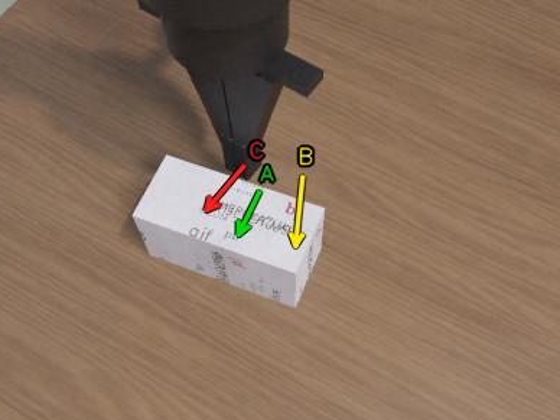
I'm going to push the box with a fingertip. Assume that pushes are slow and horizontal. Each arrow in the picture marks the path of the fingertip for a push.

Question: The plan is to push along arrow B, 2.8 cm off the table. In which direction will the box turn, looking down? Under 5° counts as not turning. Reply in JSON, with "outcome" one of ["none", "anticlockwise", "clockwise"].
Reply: {"outcome": "clockwise"}
